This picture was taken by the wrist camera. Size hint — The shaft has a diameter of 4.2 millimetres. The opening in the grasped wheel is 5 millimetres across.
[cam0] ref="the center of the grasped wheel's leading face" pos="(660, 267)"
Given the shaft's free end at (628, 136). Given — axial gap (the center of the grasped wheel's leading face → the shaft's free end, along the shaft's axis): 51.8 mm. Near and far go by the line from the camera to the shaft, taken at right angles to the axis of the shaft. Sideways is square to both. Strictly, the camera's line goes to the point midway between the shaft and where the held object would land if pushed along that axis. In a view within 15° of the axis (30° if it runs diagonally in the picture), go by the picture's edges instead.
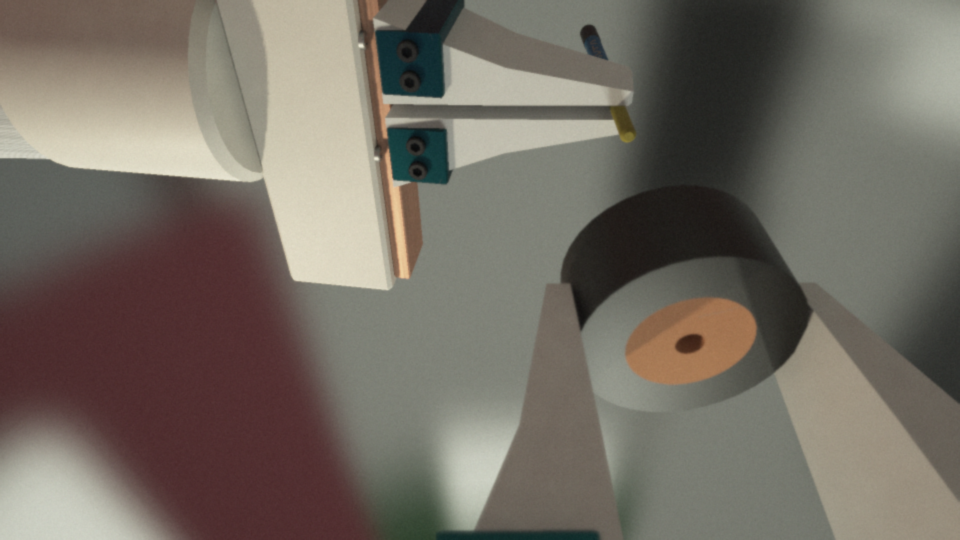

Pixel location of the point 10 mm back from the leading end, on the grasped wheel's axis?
(674, 303)

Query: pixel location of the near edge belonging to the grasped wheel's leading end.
(631, 193)

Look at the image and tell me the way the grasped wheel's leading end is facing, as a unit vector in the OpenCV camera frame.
[-0.05, -0.67, 0.74]

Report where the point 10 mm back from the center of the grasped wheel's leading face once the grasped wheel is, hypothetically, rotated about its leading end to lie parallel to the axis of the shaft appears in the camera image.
(672, 302)

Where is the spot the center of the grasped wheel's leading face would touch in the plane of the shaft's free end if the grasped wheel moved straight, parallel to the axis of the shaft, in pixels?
(614, 137)

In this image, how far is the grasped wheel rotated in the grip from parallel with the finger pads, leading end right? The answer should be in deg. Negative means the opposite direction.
-2.7

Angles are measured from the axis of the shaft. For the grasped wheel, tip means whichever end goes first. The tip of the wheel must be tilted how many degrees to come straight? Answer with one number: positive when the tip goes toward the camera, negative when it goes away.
-2.3°

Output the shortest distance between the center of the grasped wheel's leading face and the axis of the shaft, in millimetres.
3.7

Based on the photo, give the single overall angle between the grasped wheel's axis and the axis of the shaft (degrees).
2.6
